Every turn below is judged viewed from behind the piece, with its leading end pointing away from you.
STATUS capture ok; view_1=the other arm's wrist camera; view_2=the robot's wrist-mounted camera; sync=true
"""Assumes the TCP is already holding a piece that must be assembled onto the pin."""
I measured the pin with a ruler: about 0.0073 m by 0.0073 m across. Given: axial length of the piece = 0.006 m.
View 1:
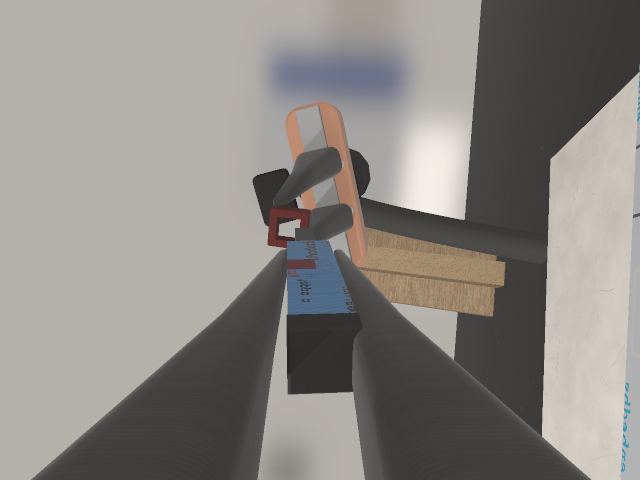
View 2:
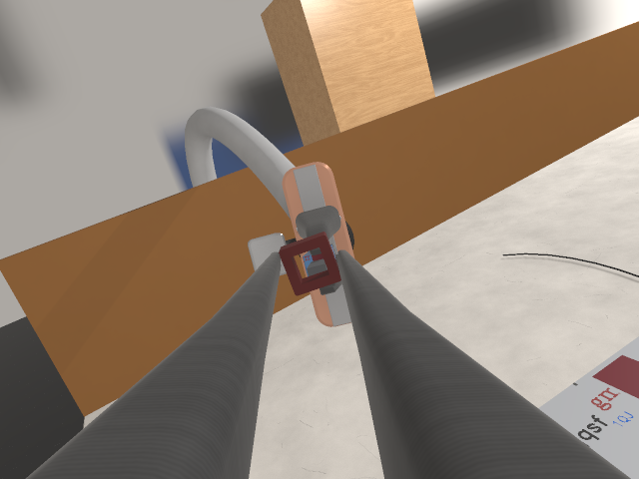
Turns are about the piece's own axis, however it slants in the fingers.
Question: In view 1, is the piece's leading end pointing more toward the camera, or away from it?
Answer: Toward
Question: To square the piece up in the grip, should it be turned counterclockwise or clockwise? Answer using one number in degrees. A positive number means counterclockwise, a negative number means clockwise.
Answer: -18.7
